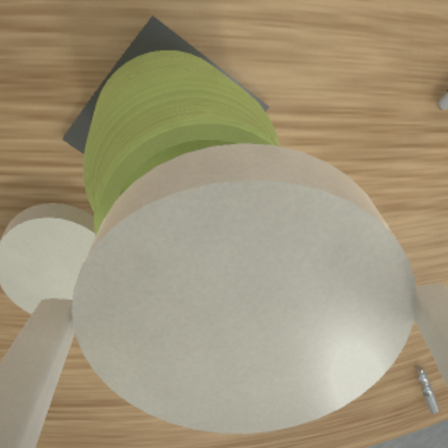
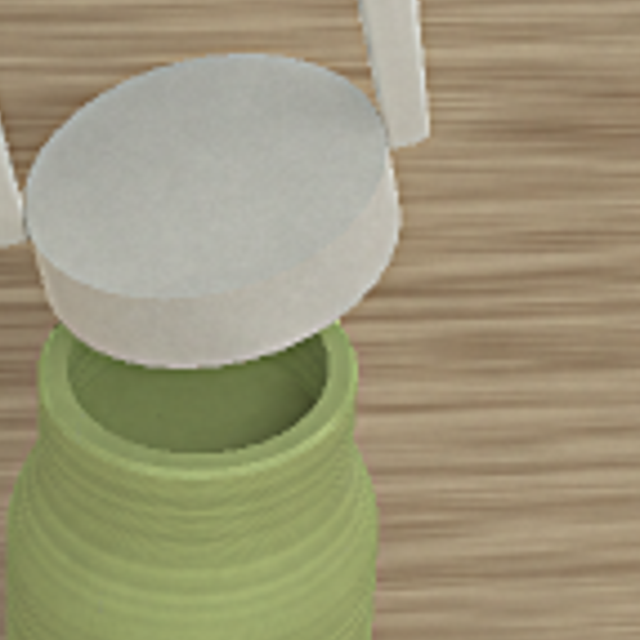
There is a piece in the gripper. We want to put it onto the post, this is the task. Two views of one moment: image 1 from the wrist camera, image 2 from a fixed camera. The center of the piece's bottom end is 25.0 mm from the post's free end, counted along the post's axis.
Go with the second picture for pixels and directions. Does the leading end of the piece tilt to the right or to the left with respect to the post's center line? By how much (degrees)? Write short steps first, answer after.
Leading end at [222, 240]
10 mm back along its center line: [210, 192]
If it were straight, that would be at [224, 190]
The difference has a component of 13.3 px to the left
At about 6.54 px/mm, that's 13.3 / 6.54 = 2.0 mm
Its rear end leans asin(2.0 / 10) = 12° that way, so its leading end points to the right
Final answer: 12 degrees right
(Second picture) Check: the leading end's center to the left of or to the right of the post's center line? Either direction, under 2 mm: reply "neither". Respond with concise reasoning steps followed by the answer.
Leading end at [222, 240], post at [198, 364]
Gap along the axis ≈ 25.0 mm
Pushed straight on, it lands at [217, 363]
Its miss has a component of 18.8 px to the right
Scale that way ≈ 6.33 px/mm
Offset = 18.8 / 6.33 = 3.0 mm
Final answer: right
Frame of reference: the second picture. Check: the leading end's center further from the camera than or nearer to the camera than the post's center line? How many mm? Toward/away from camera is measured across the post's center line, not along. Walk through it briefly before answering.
The second picture: leading end at [222, 240], post at [198, 364]
The first picture: leading end at [243, 284], post at [203, 224]
Let g be the gap along the axis, d the offset away from the second picture's camera, and s the offset to the right in the second picture
s ≈ 3.0 mm
In the second picture it looks 19.1 mm out along the axis: 0.75 g + 0.66 d = 19.1
In the first picture it looks 13.2 mm out along the axis: 0.5 g - 0.79 d + 0.36 s = 13.2
Solving: g = 25.0 mm, d = 0.5 mm
Final answer: 0.5 mm further
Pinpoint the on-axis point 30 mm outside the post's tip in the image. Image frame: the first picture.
[233, 303]
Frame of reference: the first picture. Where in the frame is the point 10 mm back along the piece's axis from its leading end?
[245, 320]
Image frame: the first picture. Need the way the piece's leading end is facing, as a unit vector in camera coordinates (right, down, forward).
[-0.02, -0.27, 0.96]
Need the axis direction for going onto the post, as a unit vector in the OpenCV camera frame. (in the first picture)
[-0.23, -0.24, 0.94]
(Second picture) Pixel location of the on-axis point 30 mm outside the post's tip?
[203, 216]
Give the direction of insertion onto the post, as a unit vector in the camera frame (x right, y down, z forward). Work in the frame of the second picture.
[-0.09, 0.86, 0.49]
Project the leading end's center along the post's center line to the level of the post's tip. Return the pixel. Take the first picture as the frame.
[216, 223]
